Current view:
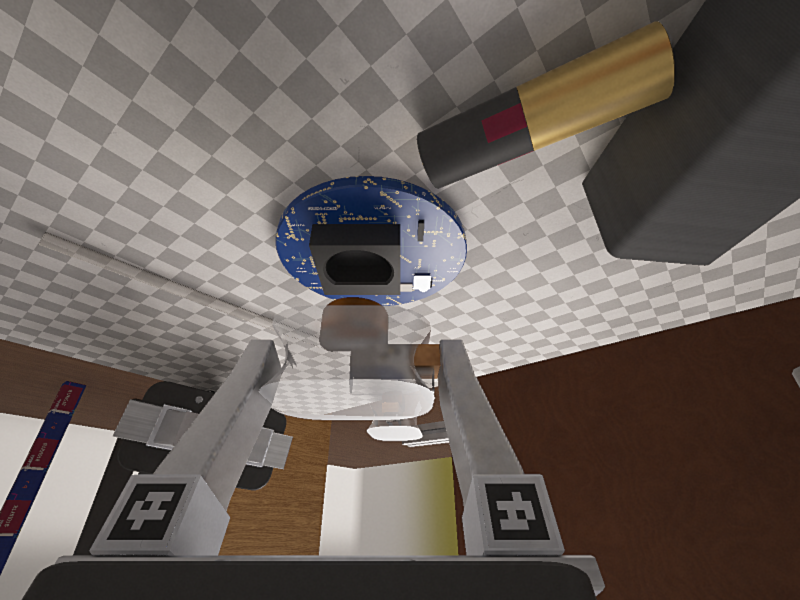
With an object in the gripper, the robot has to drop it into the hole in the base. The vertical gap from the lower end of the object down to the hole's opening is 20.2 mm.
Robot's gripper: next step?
It's lined up and straight, so push it straight in.
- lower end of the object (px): [355, 313]
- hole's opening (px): [358, 272]
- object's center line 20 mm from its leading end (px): [352, 360]
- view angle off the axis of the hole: 54°
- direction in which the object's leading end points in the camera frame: [0.00, -0.85, 0.53]
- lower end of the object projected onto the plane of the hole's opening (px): [358, 272]
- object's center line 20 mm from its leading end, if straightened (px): [352, 360]
